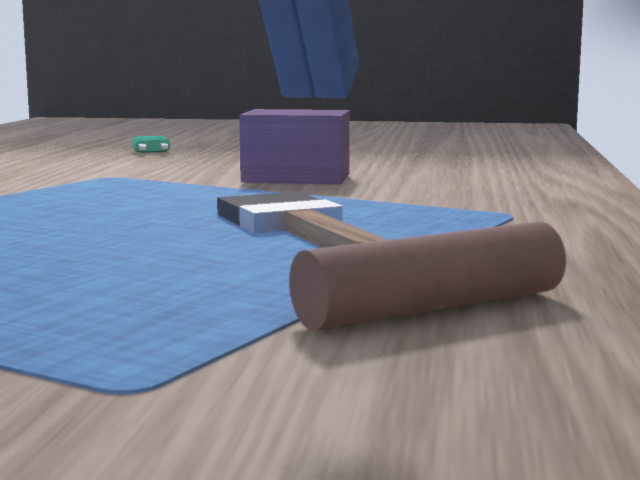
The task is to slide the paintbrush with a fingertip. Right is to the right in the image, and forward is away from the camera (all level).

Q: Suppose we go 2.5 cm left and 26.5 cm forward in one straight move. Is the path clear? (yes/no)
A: yes
